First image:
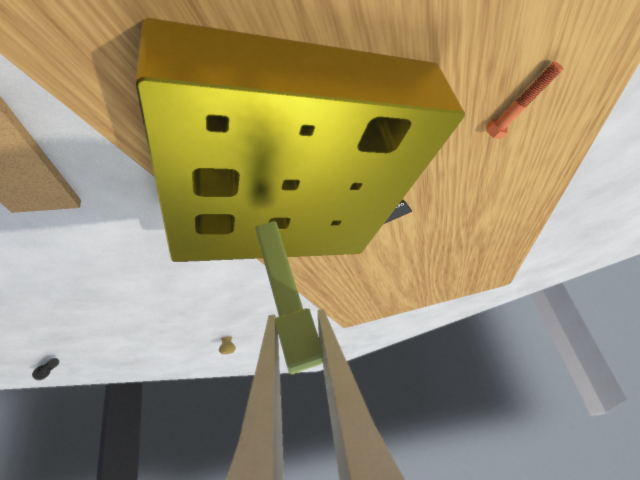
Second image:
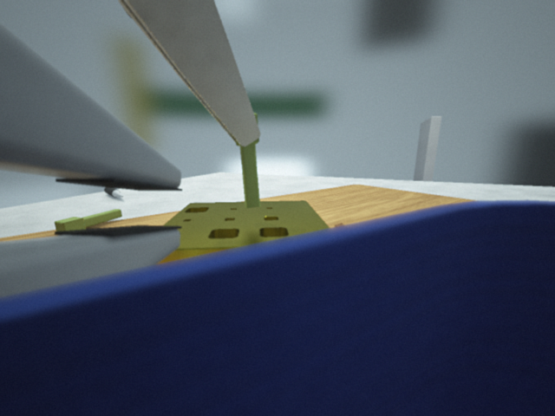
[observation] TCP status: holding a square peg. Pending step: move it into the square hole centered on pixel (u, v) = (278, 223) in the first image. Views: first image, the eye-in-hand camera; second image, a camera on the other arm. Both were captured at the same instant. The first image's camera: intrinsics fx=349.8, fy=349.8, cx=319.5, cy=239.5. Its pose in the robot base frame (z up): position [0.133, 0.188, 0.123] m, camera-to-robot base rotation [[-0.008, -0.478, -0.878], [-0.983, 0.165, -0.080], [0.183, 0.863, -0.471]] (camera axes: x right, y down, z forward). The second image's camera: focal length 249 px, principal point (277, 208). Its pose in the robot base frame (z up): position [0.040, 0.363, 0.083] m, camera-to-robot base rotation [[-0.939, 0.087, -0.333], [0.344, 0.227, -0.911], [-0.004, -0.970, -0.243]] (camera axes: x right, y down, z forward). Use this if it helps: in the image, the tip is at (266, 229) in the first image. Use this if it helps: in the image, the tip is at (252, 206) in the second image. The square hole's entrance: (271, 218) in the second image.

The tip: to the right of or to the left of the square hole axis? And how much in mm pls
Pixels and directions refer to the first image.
6.1 mm left
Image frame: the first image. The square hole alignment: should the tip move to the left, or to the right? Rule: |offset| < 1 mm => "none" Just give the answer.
Right
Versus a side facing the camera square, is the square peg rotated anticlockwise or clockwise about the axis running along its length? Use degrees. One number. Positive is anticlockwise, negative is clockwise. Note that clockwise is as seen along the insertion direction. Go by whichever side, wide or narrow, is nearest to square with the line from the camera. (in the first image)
-3
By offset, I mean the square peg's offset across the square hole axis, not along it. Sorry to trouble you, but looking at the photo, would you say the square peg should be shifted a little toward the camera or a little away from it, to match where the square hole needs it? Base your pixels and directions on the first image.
away
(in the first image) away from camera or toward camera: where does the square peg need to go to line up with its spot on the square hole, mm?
away from camera, 15.1 mm
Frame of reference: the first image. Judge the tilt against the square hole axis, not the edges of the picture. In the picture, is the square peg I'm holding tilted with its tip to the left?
Yes
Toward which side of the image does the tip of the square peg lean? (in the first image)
Left
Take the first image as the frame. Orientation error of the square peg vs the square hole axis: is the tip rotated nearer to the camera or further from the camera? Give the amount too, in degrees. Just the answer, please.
2 deg further
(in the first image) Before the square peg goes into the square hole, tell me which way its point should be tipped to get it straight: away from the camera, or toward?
Toward
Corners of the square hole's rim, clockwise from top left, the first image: (270, 218), (291, 217), (287, 229), (267, 229)
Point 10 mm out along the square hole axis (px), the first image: (281, 241)
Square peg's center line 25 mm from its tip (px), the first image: (280, 278)
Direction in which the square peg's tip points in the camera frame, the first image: [-0.31, -0.82, 0.48]
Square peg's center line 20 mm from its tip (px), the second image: (250, 177)
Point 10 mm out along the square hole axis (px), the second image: (271, 205)
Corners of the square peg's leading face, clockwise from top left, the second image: (244, 206), (257, 205), (261, 206), (247, 208)
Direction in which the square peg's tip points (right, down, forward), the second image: [0.07, 0.99, 0.13]
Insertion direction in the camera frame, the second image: [0.00, 0.97, 0.24]
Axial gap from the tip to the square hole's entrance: 11.4 mm
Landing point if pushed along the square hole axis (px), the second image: (253, 222)
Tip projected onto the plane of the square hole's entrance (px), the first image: (263, 208)
